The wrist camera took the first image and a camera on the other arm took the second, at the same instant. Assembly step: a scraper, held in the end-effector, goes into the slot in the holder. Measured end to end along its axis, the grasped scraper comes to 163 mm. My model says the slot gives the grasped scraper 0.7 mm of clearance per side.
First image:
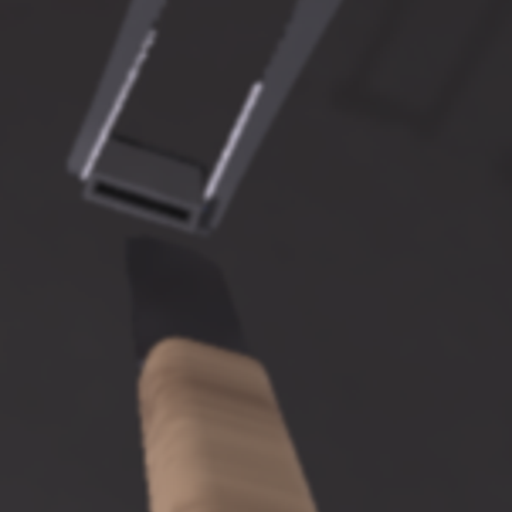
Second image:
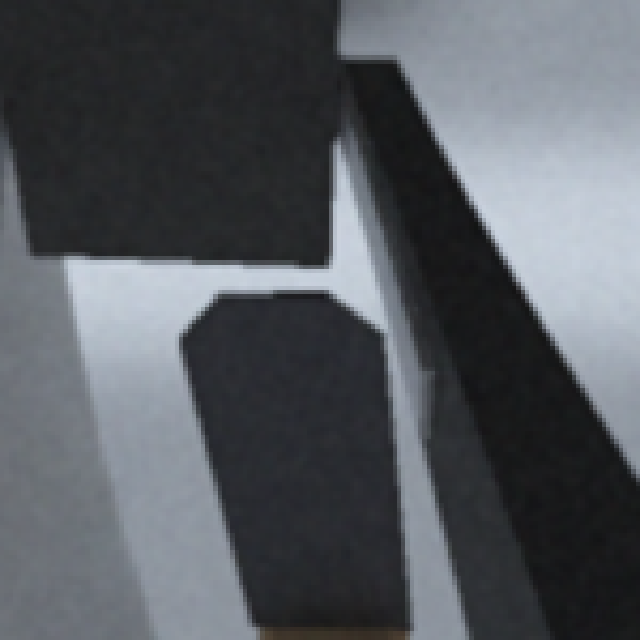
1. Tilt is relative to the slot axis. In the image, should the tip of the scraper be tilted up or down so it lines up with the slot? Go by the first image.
down
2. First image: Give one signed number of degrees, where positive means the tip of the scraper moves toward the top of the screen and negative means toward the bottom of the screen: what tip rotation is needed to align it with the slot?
-3
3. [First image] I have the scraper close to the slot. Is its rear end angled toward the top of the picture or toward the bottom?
Bottom
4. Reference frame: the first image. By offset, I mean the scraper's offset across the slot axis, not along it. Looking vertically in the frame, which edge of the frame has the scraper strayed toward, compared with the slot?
The bottom edge
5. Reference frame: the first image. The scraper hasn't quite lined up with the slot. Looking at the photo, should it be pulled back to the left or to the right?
It should be pulled back to the left.
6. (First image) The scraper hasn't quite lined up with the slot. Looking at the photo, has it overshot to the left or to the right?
It has overshot to the right.
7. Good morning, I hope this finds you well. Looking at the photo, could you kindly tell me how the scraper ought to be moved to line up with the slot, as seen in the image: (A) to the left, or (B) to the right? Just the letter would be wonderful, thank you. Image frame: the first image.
A
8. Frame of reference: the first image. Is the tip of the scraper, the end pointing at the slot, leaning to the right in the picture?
No
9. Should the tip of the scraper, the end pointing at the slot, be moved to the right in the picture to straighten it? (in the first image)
Yes
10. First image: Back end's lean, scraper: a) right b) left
a
